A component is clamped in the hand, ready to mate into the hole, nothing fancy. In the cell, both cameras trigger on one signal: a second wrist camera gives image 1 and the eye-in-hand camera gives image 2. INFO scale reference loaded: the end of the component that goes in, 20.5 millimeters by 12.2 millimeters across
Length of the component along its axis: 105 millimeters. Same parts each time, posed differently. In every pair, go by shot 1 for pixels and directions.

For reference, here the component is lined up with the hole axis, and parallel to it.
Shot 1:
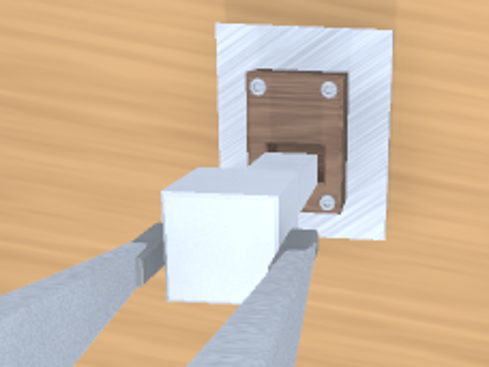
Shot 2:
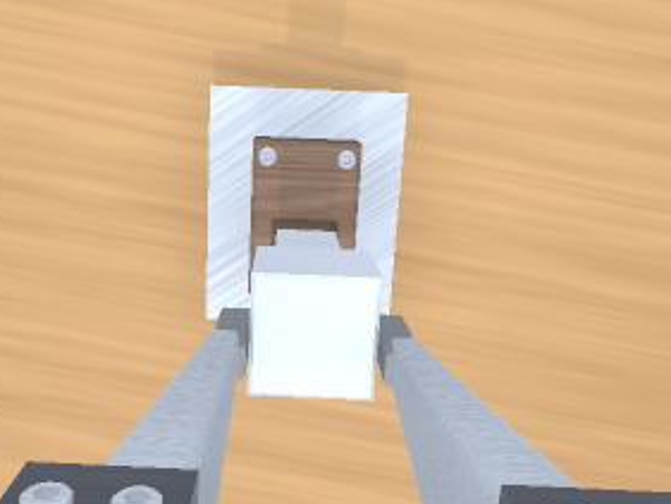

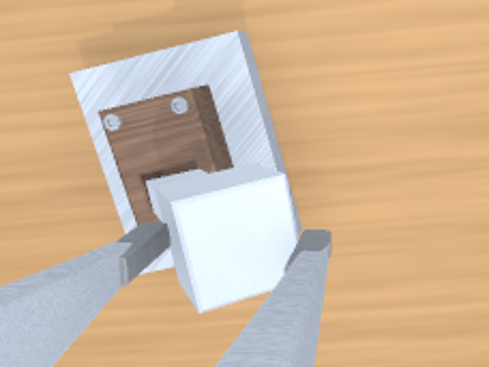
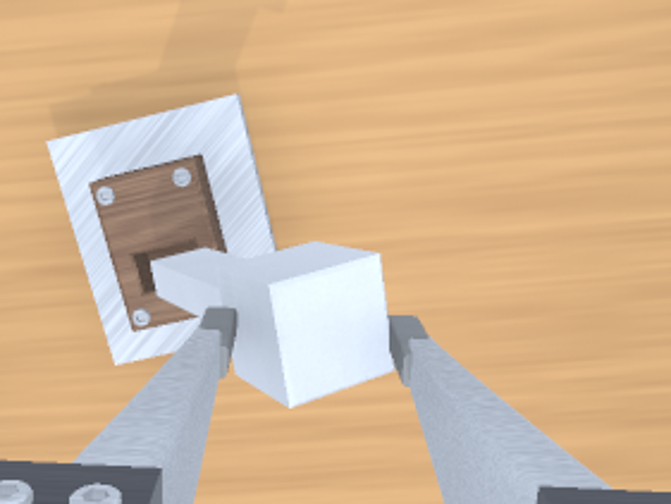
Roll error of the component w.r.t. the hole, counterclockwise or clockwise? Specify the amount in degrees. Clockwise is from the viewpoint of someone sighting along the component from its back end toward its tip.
4° clockwise

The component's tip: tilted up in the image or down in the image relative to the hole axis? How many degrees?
4° down

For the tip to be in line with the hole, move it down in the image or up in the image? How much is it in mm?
1.8 mm down

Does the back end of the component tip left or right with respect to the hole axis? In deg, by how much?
28° right

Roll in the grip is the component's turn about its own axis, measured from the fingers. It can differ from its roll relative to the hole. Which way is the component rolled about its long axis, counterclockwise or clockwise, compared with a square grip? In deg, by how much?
13° counterclockwise

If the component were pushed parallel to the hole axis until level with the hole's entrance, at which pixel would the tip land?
(187, 182)

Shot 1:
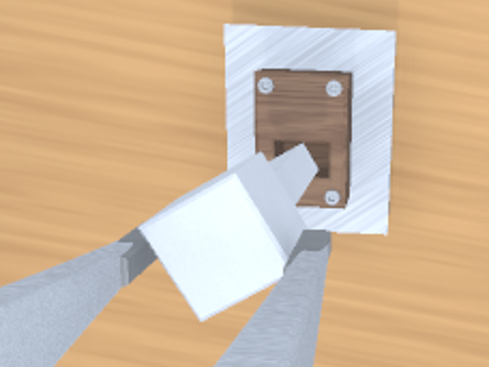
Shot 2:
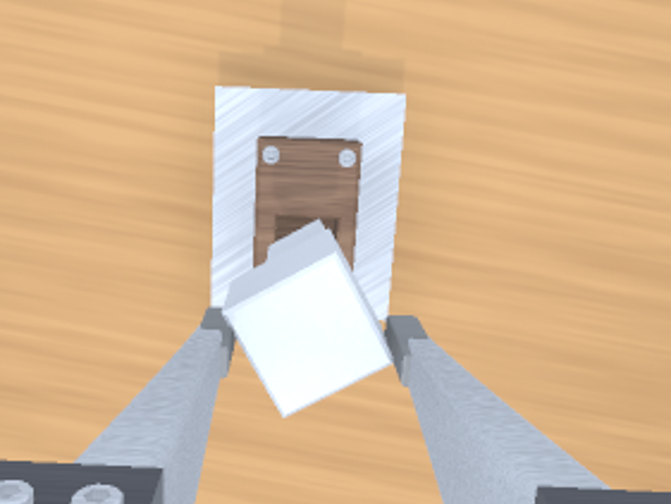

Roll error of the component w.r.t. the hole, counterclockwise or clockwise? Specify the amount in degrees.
31° counterclockwise

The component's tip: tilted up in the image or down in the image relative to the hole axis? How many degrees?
0°

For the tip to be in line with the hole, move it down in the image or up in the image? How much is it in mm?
0.3 mm down

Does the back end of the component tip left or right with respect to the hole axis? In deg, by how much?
0°

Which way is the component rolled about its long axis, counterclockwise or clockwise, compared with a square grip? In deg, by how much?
31° counterclockwise

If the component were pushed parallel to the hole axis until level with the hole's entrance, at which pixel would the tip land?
(296, 159)

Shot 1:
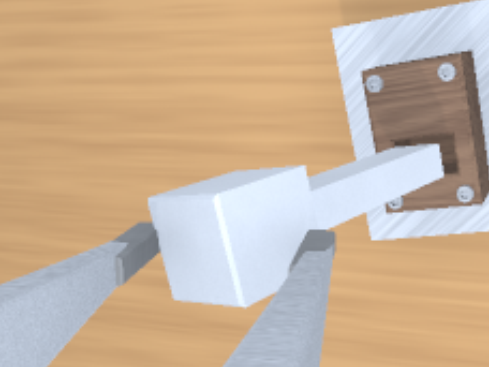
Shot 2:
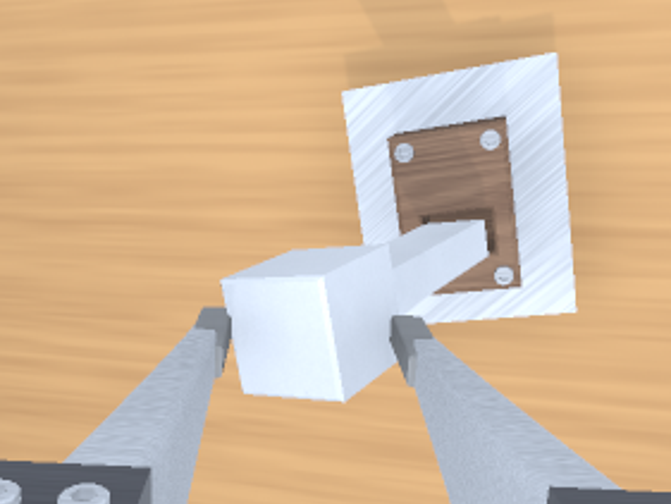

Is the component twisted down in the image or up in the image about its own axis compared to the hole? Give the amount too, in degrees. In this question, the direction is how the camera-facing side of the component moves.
1° up

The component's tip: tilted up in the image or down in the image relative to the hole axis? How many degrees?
2° up

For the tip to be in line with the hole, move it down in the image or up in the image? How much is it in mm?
0.6 mm down

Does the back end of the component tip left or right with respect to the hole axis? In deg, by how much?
19° left

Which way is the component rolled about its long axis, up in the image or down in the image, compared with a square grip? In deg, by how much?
15° up

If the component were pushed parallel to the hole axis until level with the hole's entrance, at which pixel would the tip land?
(425, 156)

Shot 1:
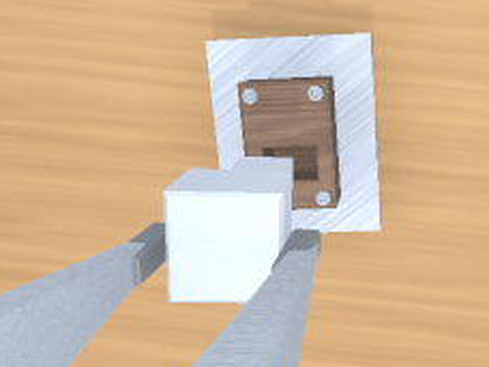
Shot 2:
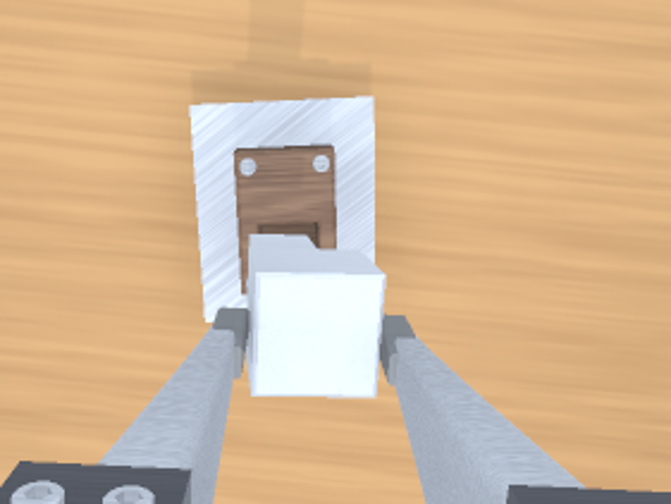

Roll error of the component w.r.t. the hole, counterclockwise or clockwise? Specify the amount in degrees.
5° clockwise

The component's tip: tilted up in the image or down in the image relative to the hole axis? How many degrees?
1° down

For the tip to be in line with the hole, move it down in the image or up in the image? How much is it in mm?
2.6 mm down

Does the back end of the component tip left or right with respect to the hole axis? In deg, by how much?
5° right

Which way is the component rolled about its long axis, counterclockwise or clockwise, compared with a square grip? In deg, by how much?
0°

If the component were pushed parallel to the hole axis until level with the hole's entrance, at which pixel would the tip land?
(279, 158)
